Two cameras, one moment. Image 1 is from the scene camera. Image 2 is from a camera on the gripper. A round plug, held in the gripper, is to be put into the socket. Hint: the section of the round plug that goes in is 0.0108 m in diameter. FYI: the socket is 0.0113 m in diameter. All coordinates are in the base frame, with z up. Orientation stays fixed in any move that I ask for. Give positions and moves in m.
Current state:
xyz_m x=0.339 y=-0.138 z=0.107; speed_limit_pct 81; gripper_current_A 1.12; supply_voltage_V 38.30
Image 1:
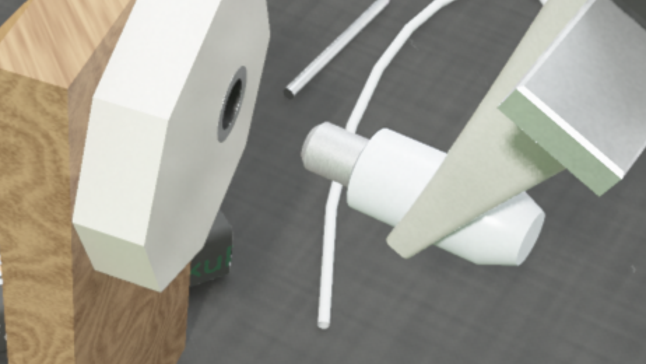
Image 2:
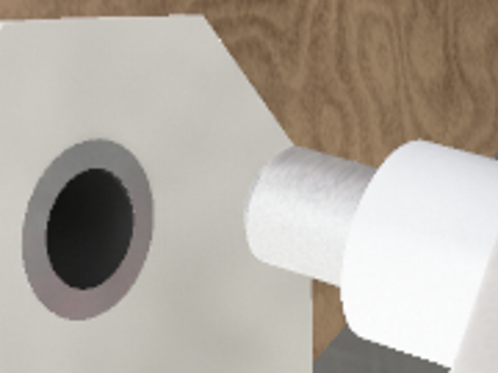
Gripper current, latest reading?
1.12 A
